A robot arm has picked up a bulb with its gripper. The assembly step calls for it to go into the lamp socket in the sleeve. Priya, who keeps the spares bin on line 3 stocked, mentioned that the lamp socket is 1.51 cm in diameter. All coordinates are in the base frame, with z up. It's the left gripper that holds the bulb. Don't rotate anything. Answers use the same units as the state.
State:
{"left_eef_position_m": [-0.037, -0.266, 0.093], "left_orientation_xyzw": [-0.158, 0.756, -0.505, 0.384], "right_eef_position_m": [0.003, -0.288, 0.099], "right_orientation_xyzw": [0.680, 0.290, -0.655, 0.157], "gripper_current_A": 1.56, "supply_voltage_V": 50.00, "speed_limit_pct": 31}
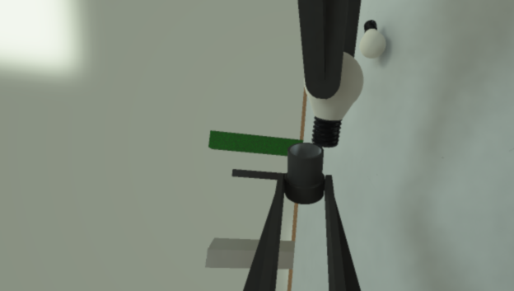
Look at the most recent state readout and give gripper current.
1.56 A
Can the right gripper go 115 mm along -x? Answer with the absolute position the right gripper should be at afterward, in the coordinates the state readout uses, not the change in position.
[-0.112, -0.288, 0.099]
